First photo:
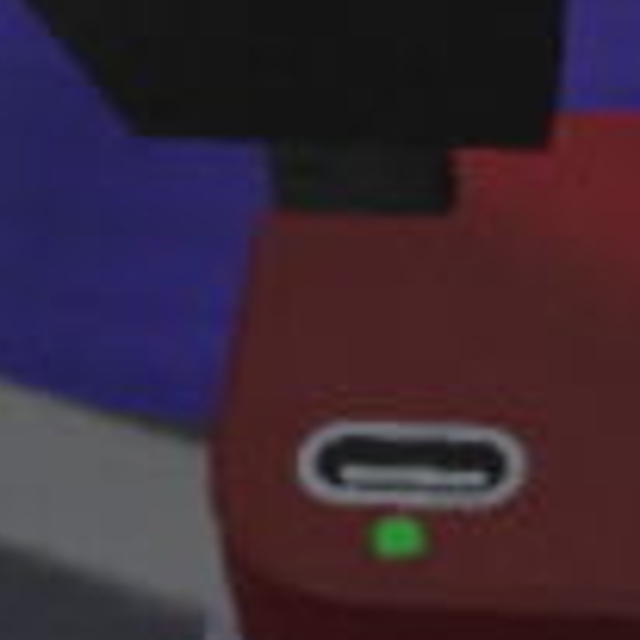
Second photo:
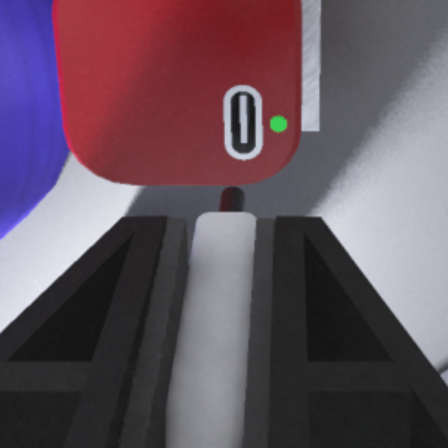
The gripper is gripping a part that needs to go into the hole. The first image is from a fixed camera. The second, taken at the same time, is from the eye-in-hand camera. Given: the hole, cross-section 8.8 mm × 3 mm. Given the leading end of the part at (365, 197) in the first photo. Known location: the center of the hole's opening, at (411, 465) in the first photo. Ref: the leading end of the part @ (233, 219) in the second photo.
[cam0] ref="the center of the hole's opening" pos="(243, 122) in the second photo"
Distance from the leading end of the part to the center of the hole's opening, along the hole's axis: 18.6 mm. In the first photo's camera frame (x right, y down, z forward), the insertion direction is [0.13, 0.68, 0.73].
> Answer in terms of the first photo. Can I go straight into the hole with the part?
Yes. It's lined up and straight, so slide it straight in.
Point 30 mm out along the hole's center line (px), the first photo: (334, 16)
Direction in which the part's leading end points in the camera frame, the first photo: [0.13, 0.68, 0.73]
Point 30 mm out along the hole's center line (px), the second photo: (225, 301)
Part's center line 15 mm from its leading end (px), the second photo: (222, 332)
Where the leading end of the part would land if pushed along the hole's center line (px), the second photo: (243, 122)
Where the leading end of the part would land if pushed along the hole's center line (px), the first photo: (411, 465)
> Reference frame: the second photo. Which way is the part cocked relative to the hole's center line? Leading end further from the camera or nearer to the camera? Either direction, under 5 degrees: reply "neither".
neither
